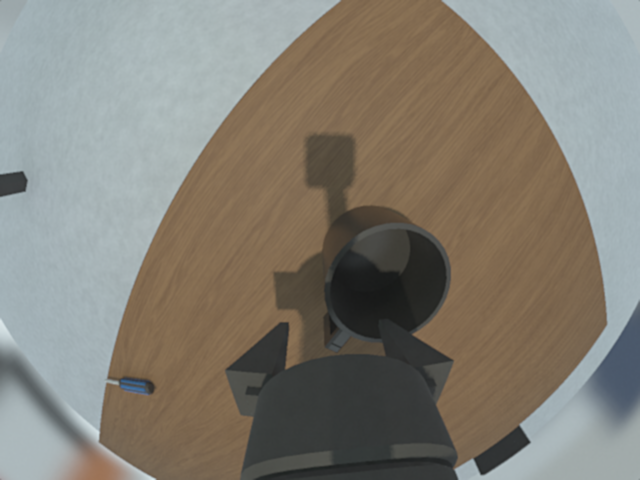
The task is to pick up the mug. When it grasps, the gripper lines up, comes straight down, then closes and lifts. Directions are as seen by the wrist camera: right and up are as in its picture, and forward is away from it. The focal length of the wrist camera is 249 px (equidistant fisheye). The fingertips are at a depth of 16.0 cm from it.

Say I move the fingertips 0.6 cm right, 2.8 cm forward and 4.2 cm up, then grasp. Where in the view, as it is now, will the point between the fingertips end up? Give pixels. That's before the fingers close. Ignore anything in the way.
(341, 260)

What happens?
It's held firmly, and lifts cleanly.

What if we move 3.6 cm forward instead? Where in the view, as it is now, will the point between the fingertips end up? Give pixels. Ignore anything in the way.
(332, 310)

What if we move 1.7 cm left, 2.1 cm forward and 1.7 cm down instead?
(310, 335)

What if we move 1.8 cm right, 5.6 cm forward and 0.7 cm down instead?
(350, 311)

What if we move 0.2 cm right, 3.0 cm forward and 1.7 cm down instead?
(335, 332)
